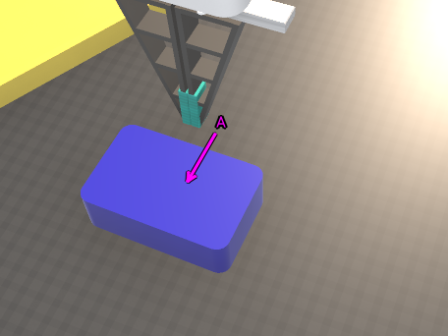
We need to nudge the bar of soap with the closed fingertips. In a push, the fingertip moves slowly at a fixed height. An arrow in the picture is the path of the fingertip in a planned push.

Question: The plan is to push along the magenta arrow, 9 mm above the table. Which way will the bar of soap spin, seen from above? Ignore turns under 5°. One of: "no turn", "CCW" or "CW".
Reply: no turn
